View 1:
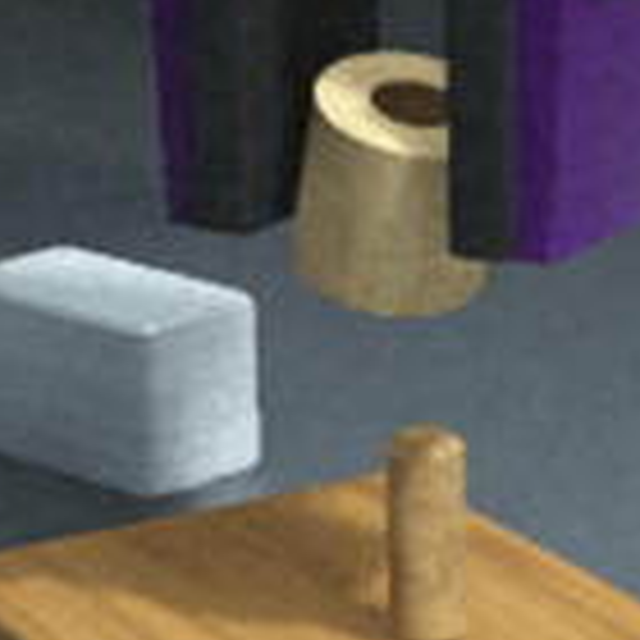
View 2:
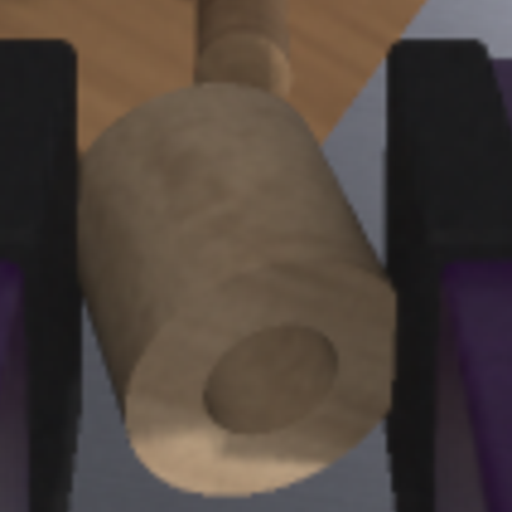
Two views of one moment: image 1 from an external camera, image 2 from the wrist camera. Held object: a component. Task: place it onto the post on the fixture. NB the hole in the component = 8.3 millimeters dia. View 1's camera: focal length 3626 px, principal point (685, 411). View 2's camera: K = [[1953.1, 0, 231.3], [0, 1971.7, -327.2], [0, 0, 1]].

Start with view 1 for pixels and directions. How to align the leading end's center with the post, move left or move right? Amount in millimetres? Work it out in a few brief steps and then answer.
Leading end at (387, 263), post at (423, 432)
Gap along the axis ≈ 15.6 mm
Pushed straight on, it lands at (392, 426)
Its miss has a component of 31.0 px left
Scale that way ≈ 10.91 px/mm
Offset = 31.0 / 10.91 = 2.8 mm
Answer: Right, 2.8 mm

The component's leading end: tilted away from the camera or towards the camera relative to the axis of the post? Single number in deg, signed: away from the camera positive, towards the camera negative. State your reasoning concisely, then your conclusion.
If it were straight, the component would be seen about 75° from end-on
It's seen about 58° from end-on
Its back end leans 75 - 58 = 17° towards the camera, so its leading end points away from the camera
Answer: 17

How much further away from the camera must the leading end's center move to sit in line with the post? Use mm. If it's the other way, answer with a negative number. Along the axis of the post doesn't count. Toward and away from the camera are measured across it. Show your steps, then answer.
View 1: leading end at (387, 263), post at (423, 432)
View 2: leading end at (191, 192), post at (242, 87)
Let g be the gap along the axis, d the offset away from view 1's camera, and s the offset to the right in view 1
s ≈ -2.8 mm
In view 1 it looks 15.4 mm out along the axis: 0.95 g + 0.31 d = 15.4
In view 2 it looks 6.6 mm out along the axis: 0.46 g - 0.79 d - 0.41 s = 6.6
Solving: g = 15.5 mm, d = 2.1 mm
Answer: -2.1

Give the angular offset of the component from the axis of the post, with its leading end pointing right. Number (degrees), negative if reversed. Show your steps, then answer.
Leading end at (387, 263)
10 mm back along its center line: (404, 170)
If it were straight, that would be at (383, 156)
The difference has a component of 19.7 px right
At about 11.19 px/mm, that's 19.7 / 11.19 = 1.8 mm
Its back end leans asin(1.8 / 10) = 10° that way, so its leading end points left
Answer: -10
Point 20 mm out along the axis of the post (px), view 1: (417, 221)
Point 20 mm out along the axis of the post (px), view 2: (244, 235)
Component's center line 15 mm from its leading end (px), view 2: (261, 357)
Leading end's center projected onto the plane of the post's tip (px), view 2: (195, 81)
